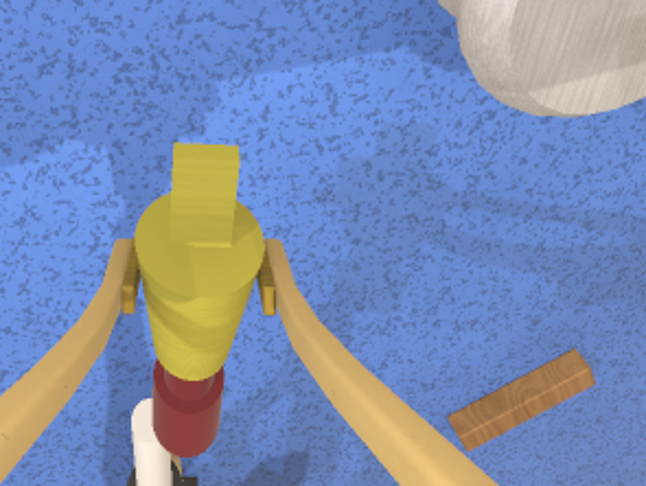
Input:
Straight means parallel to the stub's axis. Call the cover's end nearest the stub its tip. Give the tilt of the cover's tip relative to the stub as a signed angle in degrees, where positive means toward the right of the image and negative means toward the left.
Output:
-4°

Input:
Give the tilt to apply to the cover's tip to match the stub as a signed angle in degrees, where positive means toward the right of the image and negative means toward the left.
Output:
+4°

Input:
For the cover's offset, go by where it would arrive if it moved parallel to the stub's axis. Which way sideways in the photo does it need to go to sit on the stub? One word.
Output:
left

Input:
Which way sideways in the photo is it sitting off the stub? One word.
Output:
right

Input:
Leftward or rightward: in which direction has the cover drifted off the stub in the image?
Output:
Rightward

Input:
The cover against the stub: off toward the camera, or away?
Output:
toward the camera
